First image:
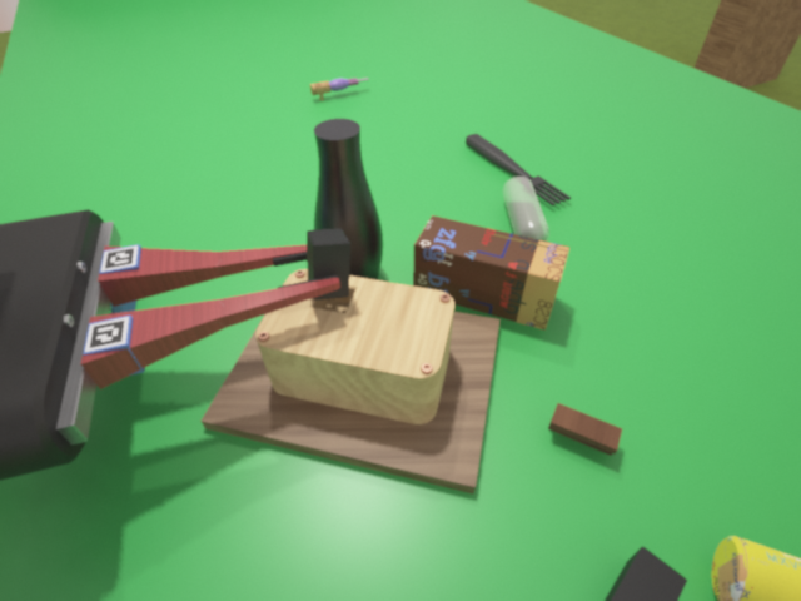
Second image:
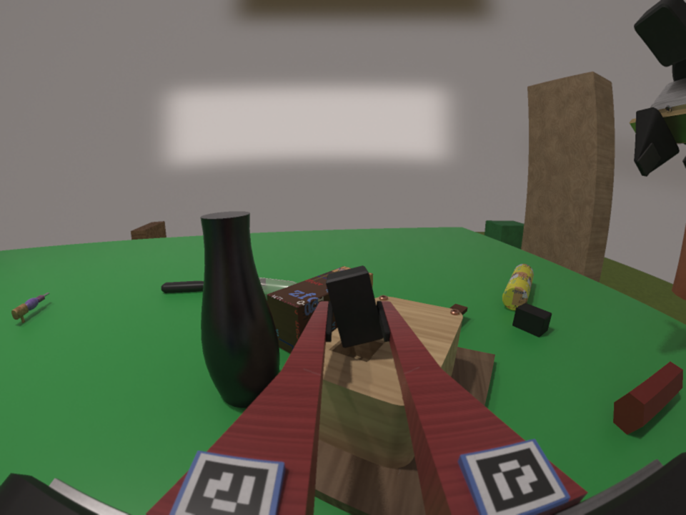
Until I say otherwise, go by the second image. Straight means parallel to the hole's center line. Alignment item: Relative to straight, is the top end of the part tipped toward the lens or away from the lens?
The top end is tipped 9° away from the lens.
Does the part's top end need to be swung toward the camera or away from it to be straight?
The top end needs to be swung toward the camera.
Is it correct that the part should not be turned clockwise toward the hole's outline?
No
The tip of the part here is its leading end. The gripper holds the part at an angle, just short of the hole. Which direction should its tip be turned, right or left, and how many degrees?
Left, 14 degrees
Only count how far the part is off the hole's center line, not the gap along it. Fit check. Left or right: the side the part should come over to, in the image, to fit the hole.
Left
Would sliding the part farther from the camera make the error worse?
No
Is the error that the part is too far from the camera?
No
